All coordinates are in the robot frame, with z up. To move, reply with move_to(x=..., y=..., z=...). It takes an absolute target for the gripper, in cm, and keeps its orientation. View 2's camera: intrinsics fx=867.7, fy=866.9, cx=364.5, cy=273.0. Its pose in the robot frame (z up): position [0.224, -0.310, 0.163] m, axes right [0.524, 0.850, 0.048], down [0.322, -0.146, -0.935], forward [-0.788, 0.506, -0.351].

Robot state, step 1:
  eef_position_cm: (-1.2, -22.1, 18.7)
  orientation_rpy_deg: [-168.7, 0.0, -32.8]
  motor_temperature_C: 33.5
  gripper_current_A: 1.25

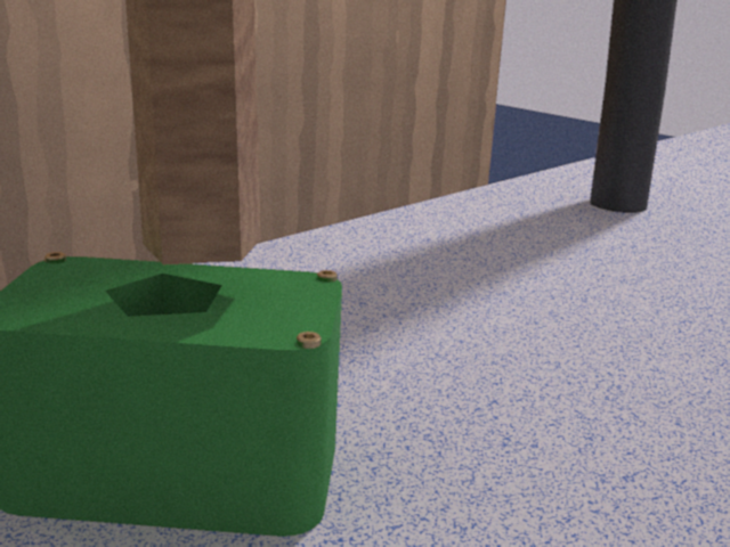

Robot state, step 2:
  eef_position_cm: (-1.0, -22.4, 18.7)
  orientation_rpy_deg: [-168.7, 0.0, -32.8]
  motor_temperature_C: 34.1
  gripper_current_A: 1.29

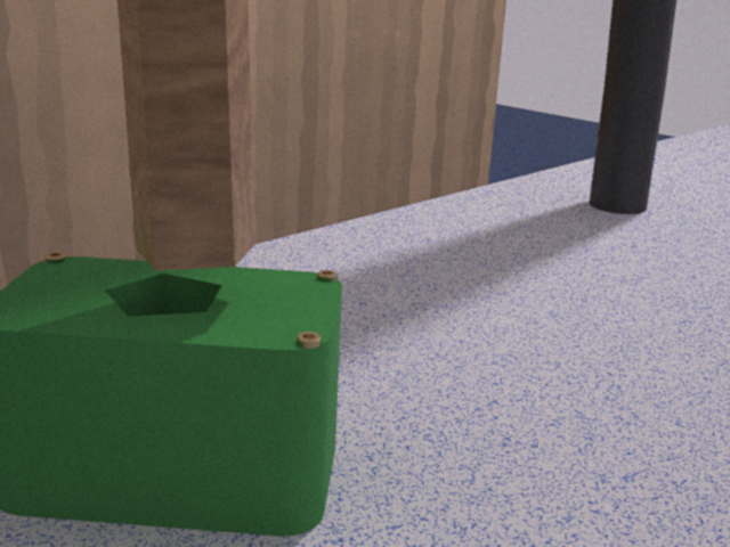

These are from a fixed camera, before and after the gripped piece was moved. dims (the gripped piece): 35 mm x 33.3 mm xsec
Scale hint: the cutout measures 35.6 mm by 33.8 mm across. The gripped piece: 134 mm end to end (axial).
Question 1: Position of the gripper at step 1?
(-1.2, -22.1, 18.7)
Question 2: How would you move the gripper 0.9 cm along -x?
move_to(x=-1.9, y=-22.4, z=18.7)
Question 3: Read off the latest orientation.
[-168.7, 0.0, -32.8]
